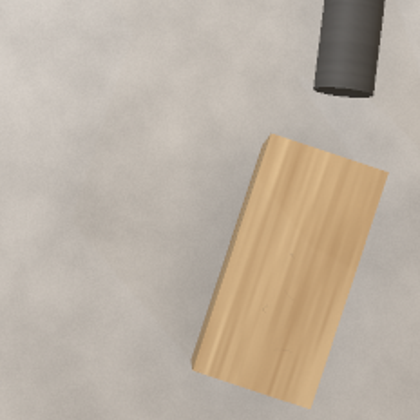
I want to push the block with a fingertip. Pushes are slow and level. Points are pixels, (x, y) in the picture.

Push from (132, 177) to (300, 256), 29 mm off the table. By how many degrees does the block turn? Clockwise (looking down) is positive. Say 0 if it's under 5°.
20
